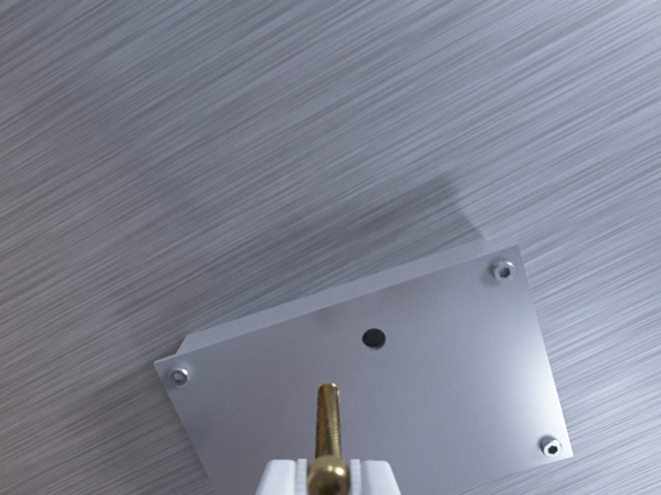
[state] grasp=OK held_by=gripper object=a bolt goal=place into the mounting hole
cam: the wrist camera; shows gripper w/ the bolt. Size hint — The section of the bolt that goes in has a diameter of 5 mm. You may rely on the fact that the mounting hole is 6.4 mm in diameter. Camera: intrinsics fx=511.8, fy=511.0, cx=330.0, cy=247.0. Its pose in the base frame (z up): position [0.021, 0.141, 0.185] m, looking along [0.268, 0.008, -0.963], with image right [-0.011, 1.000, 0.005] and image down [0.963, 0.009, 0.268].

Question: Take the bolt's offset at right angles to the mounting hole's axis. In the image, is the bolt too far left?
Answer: Yes

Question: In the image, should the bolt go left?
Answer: No

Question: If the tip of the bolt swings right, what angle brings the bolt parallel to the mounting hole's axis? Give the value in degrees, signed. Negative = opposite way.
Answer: 0

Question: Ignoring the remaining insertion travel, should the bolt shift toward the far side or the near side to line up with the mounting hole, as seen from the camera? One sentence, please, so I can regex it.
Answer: It should shift toward the near side.

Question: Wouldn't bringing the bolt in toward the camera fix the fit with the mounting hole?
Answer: Yes

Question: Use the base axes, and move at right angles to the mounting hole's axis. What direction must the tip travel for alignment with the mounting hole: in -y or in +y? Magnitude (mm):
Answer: +y, 12.2 mm

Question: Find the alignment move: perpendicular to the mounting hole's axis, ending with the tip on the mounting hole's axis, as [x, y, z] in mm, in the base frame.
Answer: [-3.2, 12.2, 0.0]

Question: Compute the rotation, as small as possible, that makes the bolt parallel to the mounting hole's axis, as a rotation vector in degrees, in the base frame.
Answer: [0, 0, 0]
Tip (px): (328, 391)
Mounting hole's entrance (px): (373, 339)
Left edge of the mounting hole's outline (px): (361, 340)
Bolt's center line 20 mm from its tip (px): (328, 447)
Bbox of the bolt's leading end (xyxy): [317, 382, 338, 400]
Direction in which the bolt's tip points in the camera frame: [-0.01, -0.27, 0.96]
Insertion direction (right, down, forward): [-0.01, -0.27, 0.96]
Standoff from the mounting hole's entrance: 20.8 mm
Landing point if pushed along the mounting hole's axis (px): (328, 349)
